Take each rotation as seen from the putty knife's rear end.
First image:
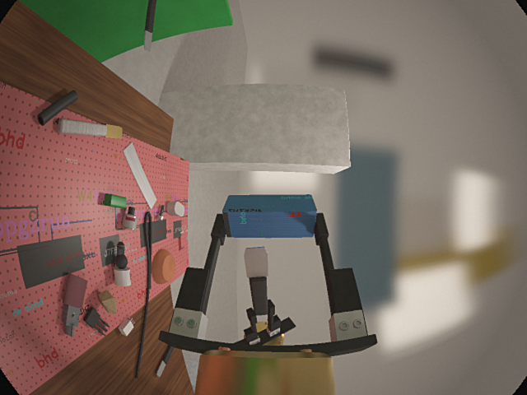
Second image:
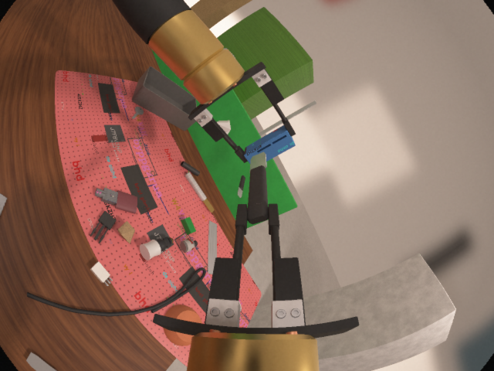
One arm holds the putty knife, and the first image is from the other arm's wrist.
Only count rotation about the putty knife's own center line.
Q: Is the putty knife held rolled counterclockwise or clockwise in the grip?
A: Counterclockwise
